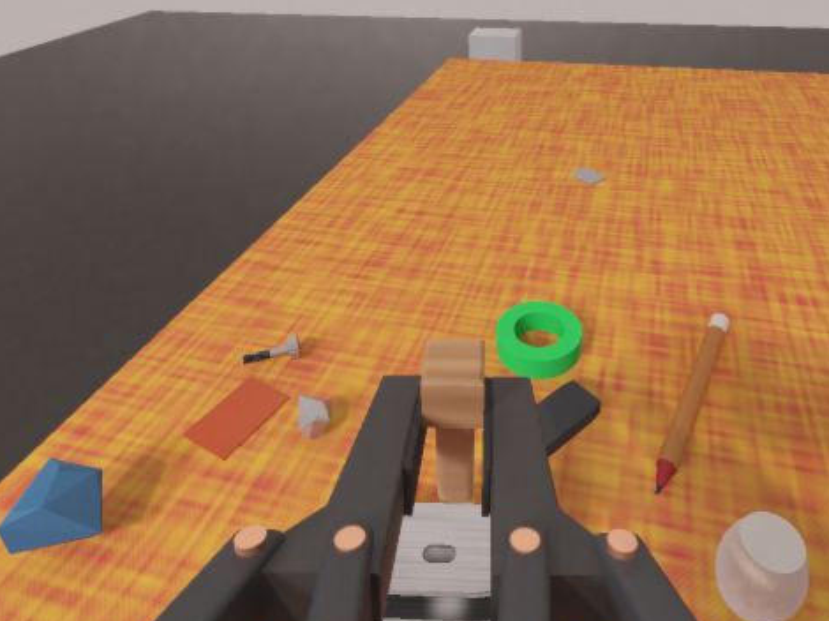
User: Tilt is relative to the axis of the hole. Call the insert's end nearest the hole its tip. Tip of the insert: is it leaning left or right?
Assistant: Left.
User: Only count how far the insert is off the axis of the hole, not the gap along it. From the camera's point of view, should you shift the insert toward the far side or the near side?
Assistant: The far side
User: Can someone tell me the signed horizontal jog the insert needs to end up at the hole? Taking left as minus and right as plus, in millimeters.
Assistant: -7 mm
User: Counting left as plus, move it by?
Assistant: 7 mm
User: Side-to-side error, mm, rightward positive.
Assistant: 7 mm
